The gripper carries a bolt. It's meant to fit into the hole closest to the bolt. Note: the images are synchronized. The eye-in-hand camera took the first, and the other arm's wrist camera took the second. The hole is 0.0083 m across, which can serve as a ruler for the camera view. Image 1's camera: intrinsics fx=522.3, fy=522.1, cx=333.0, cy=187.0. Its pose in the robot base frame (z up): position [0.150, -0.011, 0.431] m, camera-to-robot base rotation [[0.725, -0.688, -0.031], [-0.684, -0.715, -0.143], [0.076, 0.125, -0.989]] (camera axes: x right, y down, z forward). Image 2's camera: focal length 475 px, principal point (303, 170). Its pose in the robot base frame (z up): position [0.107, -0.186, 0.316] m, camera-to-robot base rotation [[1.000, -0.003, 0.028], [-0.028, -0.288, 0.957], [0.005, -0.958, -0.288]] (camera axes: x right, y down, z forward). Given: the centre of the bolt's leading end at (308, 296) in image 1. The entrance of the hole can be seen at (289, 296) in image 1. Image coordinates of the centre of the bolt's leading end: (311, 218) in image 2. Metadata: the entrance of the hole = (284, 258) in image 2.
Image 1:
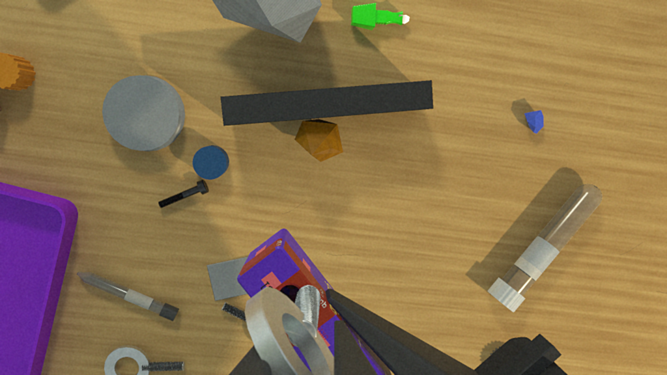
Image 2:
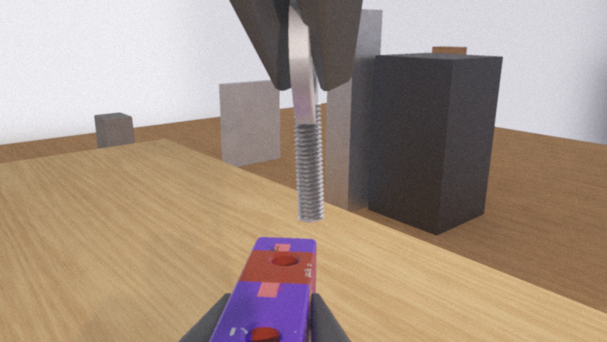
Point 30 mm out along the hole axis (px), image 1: (286, 326)
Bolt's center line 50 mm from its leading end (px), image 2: (304, 41)
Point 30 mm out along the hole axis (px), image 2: (284, 162)
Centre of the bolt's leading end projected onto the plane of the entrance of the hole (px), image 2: (310, 261)
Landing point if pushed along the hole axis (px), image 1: (308, 285)
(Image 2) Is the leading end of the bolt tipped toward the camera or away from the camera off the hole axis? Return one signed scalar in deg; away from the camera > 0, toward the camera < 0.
-1.8
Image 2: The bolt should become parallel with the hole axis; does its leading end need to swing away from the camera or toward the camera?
Away
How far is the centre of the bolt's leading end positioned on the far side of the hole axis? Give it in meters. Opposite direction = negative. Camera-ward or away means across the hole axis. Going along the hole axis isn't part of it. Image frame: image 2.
-0.0015
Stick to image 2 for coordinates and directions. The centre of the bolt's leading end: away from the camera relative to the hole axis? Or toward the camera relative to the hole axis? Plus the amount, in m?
Toward, 0.0015 m
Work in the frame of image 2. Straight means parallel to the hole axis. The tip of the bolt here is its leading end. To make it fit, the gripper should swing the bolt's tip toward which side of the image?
Left
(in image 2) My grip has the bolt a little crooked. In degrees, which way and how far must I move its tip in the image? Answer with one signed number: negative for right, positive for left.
2.4°
